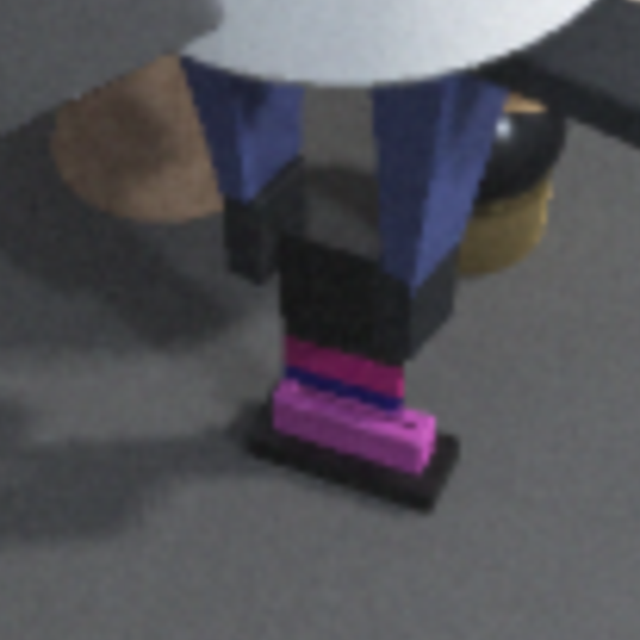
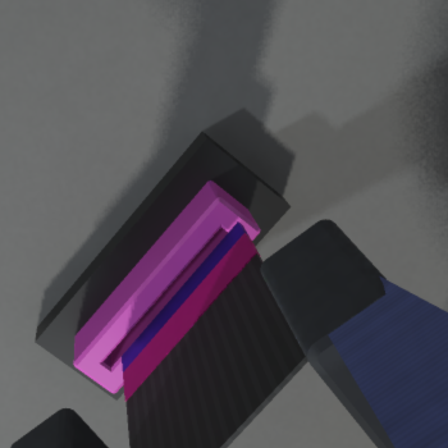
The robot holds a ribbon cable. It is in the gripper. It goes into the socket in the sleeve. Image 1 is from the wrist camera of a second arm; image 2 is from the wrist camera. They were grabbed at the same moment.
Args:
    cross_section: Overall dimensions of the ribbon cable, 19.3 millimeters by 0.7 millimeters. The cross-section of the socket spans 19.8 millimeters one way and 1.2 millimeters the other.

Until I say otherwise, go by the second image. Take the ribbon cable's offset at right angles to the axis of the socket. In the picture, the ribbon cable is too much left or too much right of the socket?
Too much right
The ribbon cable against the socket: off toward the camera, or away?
toward the camera
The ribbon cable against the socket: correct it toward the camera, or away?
away
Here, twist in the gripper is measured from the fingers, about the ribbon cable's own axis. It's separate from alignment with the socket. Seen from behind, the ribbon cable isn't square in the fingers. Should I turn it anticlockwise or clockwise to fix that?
clockwise
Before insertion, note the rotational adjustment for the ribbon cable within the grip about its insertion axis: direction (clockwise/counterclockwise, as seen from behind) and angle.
Clockwise, 13°
